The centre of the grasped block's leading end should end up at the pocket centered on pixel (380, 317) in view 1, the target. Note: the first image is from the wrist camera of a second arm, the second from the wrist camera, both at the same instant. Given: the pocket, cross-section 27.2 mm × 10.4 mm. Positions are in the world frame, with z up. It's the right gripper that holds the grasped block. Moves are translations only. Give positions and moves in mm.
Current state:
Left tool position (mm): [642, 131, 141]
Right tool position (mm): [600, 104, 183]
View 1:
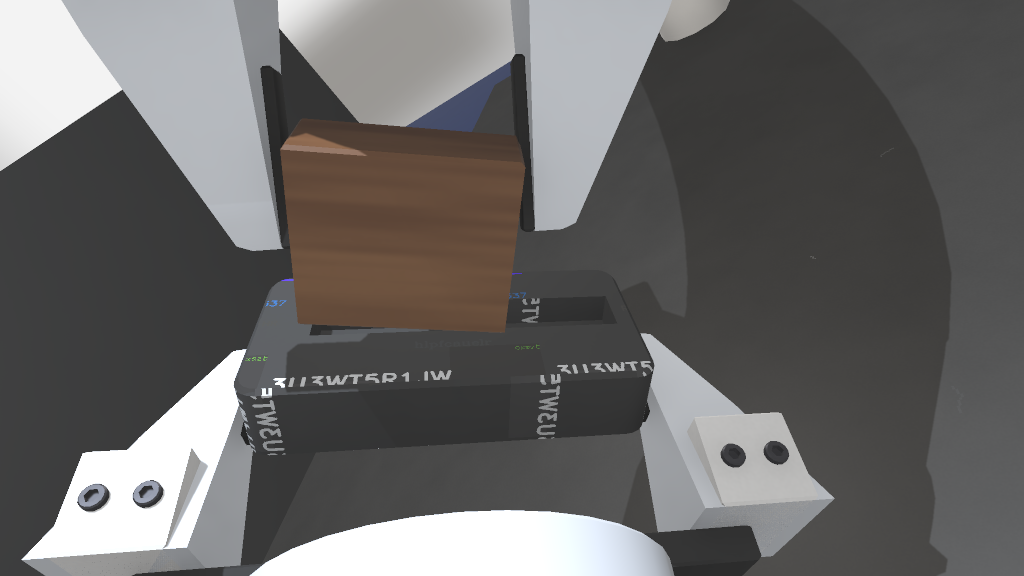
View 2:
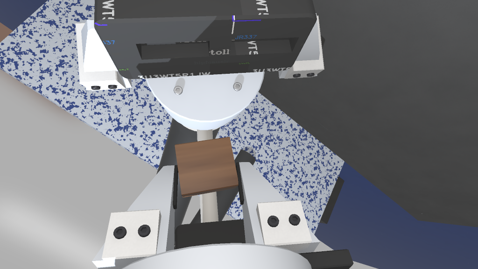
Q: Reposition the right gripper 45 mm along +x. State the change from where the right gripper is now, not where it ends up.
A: [45, 0, 0]
